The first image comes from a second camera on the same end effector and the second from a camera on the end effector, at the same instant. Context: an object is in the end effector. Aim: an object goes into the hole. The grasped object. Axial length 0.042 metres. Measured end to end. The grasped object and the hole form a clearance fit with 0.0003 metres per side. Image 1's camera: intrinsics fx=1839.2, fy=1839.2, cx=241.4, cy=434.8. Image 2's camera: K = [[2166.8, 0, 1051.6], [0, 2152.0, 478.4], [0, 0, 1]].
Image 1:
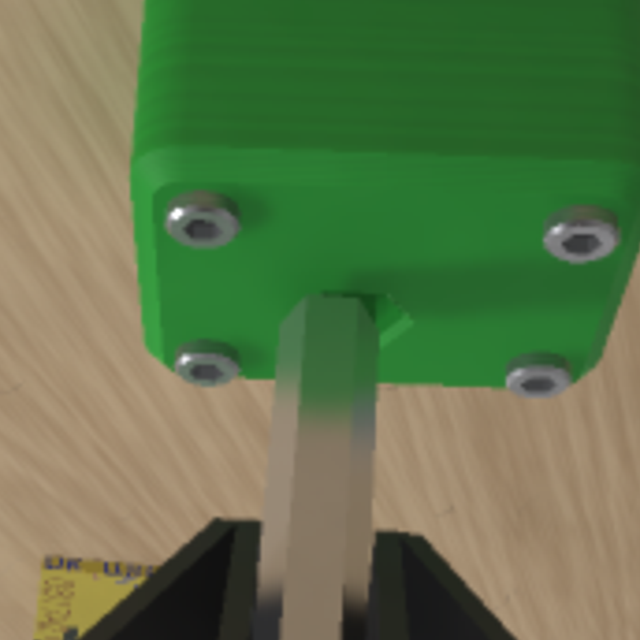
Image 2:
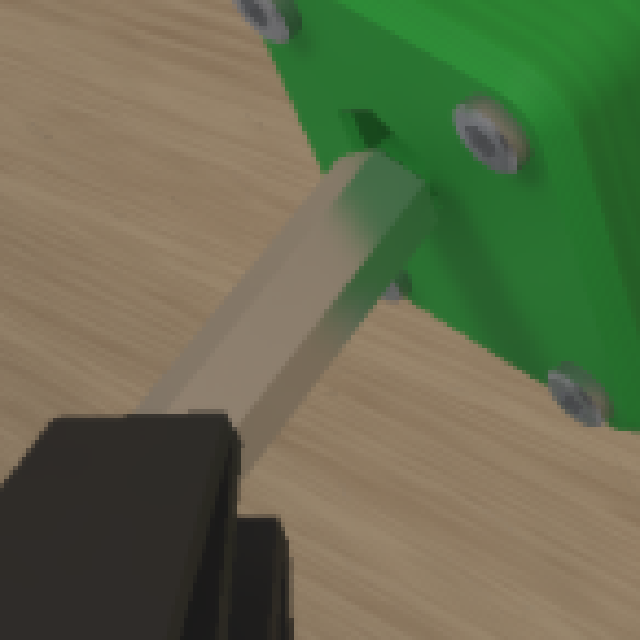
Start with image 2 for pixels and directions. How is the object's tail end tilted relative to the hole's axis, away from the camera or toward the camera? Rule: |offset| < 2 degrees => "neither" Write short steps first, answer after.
If it were straight, the object would be seen about 70° from end-on
It's seen about 58° from end-on
Its tail end leans 70 - 58 = 12° toward the camera, so its tip points away from the camera
Final answer: toward
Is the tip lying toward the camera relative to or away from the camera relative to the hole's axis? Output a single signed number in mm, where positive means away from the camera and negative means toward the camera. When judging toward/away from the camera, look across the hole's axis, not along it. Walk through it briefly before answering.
Image 2: tip at [392, 184], hole at [389, 159]
Image 1: tip at [330, 323], hole at [352, 321]
Let g be the gap along the axis, d the offset away from image 2's camera, and s the offset downward in image 2
s ≈ 1.5 mm
In image 2 it looks 1.0 mm out along the axis: 0.94 g + 0.35 d = 1.0
In image 1 it looks -1.8 mm across the axis (right is positive): 0.7 d + 0.71 s = -1.8
Solving: g = 2.6 mm, d = -4.1 mm
Final answer: -4.1
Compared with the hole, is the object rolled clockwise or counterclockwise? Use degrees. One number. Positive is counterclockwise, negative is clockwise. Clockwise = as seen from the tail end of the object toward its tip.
-1
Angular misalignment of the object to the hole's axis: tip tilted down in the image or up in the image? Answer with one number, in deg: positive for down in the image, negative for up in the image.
-10
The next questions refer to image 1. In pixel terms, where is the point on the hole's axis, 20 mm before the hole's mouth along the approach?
[349, 550]
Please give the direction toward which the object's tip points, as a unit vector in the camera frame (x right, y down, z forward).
[0.08, -0.73, 0.68]
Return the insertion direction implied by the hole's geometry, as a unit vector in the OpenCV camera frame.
[0.04, -0.89, 0.45]
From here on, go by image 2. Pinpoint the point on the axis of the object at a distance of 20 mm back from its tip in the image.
[228, 394]
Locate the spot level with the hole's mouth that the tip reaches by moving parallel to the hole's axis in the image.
[419, 162]
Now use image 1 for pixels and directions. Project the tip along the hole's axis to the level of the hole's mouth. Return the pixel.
[330, 295]
